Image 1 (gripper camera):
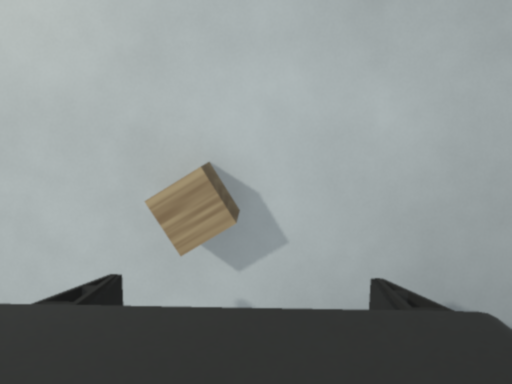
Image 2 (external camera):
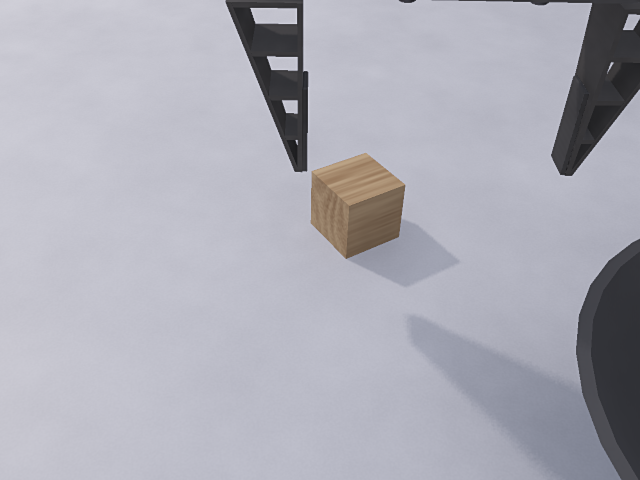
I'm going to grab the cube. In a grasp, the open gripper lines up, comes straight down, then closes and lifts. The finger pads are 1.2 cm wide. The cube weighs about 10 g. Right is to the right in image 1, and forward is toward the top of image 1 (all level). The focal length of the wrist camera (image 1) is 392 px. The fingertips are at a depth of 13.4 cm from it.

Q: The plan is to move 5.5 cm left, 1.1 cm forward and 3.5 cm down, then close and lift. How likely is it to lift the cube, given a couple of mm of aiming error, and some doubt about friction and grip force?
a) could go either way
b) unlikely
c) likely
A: b
